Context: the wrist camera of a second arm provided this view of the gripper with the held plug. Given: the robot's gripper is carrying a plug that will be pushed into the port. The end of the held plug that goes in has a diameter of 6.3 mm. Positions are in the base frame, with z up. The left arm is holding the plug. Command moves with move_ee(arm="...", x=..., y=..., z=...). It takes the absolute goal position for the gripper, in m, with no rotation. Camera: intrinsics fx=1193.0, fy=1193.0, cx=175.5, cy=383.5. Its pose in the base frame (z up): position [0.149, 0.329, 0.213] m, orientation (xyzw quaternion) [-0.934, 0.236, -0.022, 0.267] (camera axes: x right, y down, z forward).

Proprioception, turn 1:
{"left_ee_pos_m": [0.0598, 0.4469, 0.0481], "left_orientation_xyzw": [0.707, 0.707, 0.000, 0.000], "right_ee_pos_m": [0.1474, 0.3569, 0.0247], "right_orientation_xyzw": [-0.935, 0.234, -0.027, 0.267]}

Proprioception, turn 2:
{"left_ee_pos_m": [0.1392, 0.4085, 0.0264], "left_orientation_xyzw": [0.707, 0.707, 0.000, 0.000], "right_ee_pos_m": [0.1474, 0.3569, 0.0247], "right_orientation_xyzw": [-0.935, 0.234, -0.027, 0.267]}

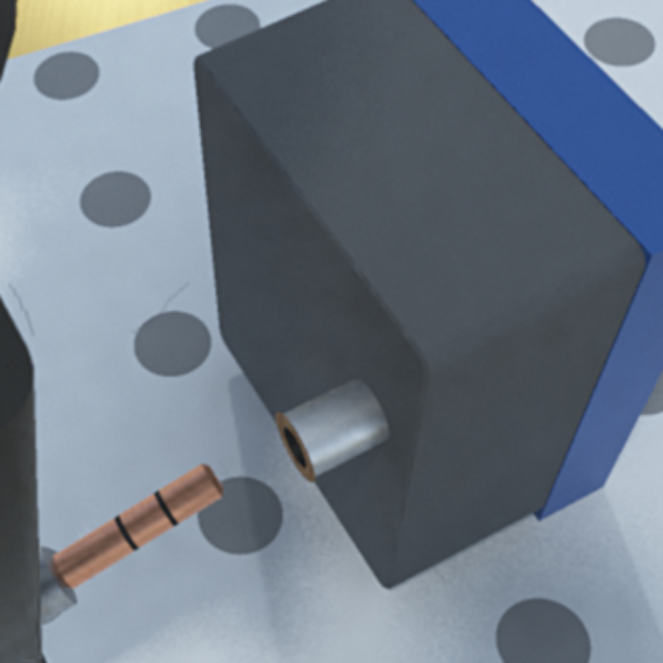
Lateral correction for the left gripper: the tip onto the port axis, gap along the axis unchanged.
move_ee(arm="left", x=0.1392, y=0.4001, z=0.0416)
